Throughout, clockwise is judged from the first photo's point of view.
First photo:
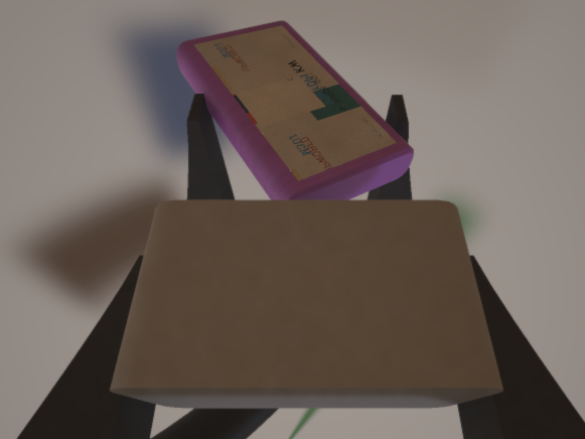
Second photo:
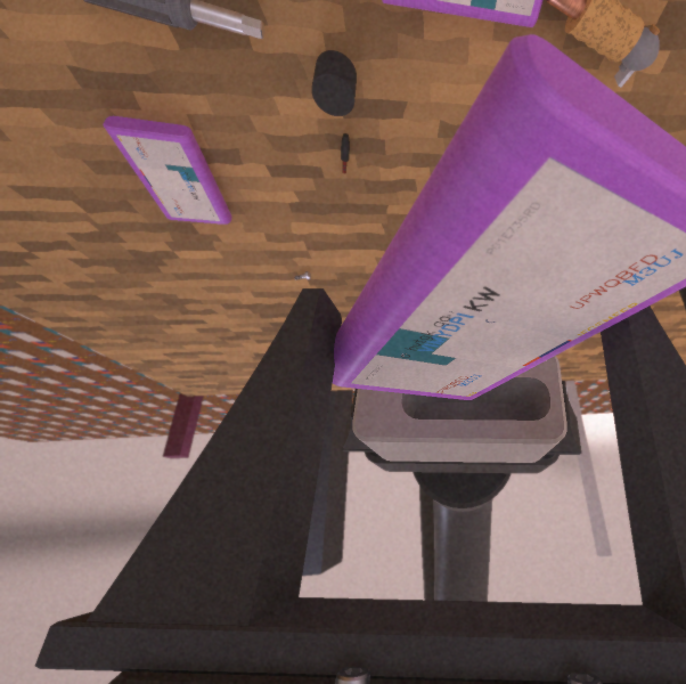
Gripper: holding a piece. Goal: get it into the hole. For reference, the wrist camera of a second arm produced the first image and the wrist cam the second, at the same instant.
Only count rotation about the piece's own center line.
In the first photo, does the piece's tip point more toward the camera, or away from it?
Toward

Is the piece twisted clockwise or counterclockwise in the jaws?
Clockwise

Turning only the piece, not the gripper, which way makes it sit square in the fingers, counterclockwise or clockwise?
Counterclockwise
